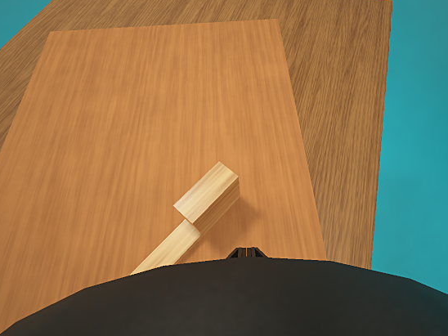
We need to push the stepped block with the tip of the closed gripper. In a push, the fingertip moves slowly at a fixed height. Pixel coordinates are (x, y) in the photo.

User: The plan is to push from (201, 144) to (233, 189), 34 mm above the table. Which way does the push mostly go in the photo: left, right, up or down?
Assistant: down

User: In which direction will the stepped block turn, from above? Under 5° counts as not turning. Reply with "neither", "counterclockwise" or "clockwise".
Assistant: clockwise
